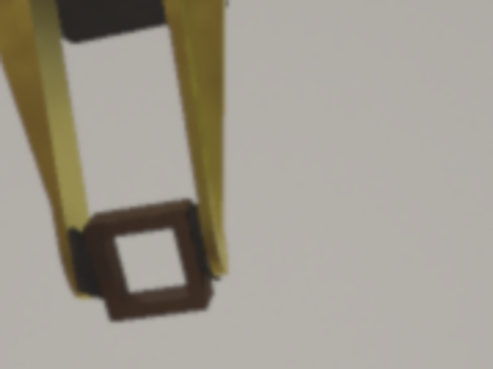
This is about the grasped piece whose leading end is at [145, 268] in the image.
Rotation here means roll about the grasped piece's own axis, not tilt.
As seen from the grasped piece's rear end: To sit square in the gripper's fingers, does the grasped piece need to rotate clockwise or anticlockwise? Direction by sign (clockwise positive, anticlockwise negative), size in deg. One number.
0

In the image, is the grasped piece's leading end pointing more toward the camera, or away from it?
toward
